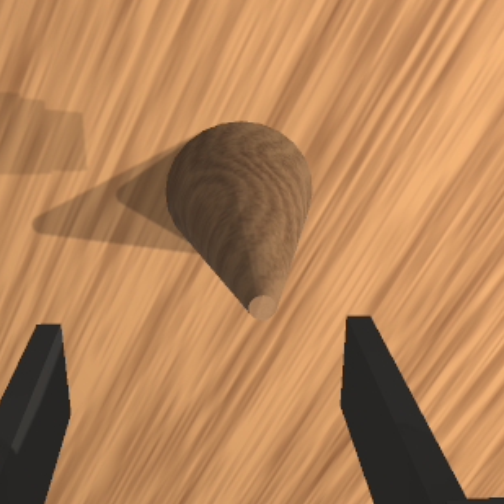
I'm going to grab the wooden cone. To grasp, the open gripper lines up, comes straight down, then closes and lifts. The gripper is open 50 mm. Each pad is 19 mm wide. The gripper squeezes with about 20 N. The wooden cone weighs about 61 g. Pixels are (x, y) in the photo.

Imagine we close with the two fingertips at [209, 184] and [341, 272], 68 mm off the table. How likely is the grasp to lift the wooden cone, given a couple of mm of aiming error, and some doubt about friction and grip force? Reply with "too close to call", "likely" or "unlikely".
too close to call
